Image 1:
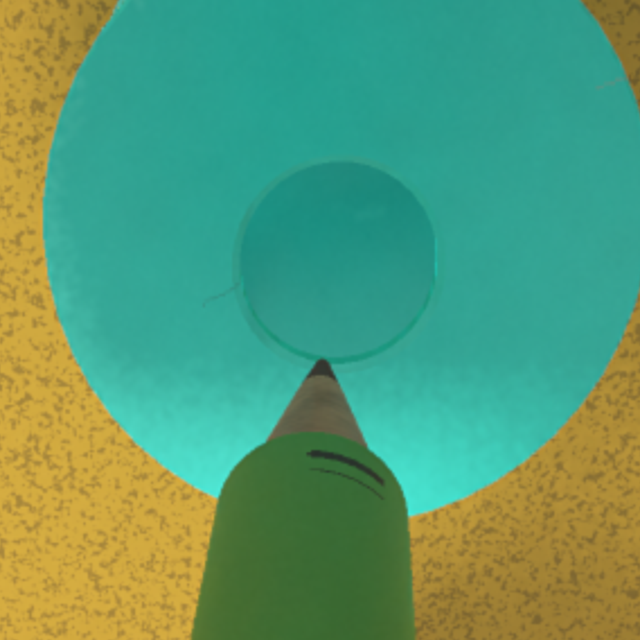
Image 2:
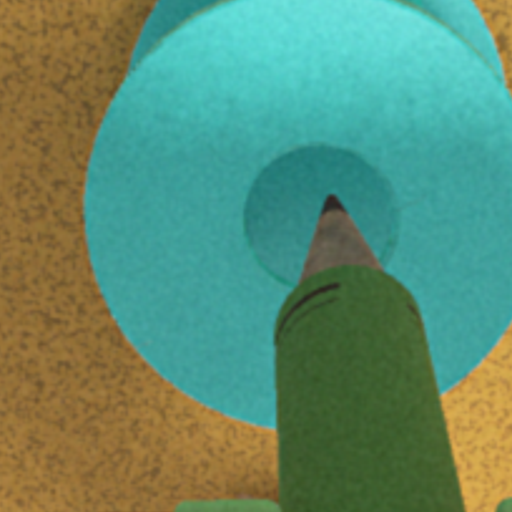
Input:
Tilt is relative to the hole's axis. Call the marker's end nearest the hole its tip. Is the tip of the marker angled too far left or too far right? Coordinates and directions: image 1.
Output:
Too far right
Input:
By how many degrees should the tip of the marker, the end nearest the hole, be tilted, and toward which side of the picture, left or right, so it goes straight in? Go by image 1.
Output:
2.6° to the left
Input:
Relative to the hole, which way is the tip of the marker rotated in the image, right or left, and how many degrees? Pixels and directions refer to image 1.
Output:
Right, 2.6 degrees
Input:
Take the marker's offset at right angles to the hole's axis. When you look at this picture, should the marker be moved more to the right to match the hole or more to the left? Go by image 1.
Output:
right
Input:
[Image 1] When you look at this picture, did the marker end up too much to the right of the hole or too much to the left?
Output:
left
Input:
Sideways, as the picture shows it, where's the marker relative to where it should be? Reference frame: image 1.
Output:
Too far left
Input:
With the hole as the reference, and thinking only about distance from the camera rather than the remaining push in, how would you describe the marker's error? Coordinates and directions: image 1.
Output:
Further from the camera than the target
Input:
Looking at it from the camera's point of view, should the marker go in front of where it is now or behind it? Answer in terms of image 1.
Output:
front
